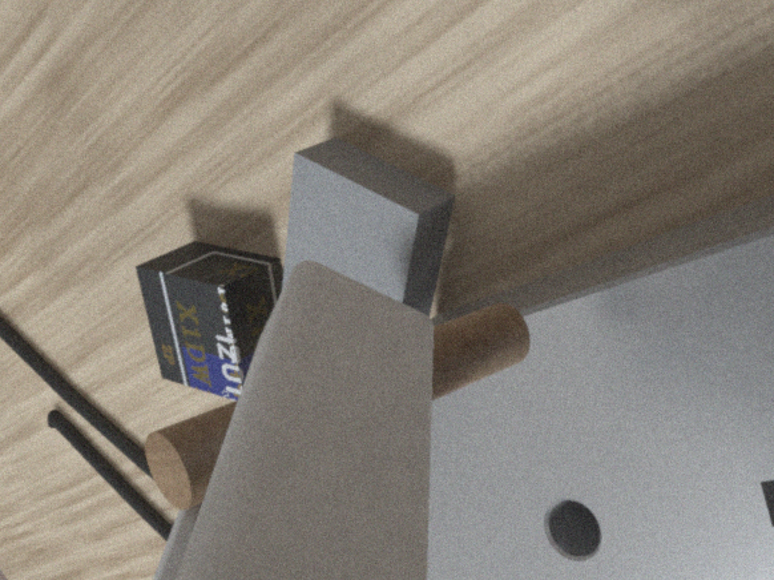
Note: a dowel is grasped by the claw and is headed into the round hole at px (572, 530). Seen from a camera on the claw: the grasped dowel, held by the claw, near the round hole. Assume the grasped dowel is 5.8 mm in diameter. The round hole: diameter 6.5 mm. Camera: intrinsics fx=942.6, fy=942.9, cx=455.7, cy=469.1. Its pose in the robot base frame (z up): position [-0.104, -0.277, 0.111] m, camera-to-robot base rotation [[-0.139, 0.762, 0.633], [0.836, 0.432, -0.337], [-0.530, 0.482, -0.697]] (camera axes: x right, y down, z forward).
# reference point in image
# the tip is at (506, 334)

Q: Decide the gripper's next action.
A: Swing the dowel's back end 10° nearer to the camera, pivoting on its tip. Move the dowel 20.4 mm toward the bottom of the picture and 11.3 mm further from the camera. Then push it straight in.
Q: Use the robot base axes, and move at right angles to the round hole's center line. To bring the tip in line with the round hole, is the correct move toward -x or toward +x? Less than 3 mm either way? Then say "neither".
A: +x
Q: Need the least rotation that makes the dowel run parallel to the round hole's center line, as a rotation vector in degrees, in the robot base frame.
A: [-5, -8, -2]
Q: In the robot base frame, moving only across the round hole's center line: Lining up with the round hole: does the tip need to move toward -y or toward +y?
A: +y
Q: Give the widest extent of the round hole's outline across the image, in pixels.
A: 60
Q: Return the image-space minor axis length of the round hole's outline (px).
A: 47
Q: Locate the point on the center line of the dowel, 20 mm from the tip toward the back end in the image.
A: (336, 403)
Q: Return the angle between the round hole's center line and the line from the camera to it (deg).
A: 38
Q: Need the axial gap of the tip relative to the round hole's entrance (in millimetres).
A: 10.8
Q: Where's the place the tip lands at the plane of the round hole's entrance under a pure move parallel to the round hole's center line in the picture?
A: (567, 314)
